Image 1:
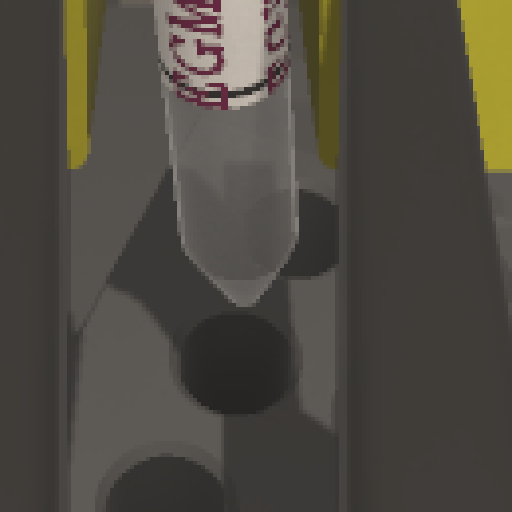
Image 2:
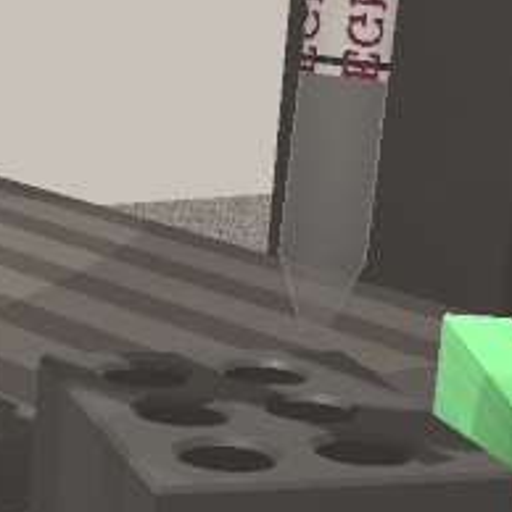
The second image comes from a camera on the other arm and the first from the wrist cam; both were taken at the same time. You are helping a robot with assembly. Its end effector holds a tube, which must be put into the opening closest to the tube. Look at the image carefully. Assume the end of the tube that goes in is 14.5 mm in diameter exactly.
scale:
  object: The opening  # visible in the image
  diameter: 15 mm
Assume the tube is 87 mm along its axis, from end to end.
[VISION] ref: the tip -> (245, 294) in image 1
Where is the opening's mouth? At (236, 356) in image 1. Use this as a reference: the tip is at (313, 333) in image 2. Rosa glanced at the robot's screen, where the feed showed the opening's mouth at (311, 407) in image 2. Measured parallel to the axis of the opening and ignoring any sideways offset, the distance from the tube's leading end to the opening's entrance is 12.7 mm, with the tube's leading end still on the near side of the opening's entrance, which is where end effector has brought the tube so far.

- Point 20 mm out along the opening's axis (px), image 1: (237, 255)
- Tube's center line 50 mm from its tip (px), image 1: (220, 14)
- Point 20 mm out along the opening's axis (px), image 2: (322, 290)
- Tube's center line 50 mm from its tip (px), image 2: (348, 34)
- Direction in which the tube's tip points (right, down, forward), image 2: [-0.12, 0.99, 0.05]
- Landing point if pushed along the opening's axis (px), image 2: (306, 407)
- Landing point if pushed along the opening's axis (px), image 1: (243, 357)
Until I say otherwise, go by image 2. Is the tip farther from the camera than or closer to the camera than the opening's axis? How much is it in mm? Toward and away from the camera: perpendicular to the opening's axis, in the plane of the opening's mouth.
Closer, 0.6 mm
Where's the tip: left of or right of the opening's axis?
Left
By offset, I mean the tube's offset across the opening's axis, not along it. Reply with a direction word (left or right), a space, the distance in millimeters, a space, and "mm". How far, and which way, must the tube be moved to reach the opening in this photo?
right 0.8 mm
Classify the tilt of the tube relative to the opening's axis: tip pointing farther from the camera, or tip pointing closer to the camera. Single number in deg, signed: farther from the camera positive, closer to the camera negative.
-3.9
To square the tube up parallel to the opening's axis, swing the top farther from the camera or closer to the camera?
Closer
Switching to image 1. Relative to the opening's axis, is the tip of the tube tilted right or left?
Right
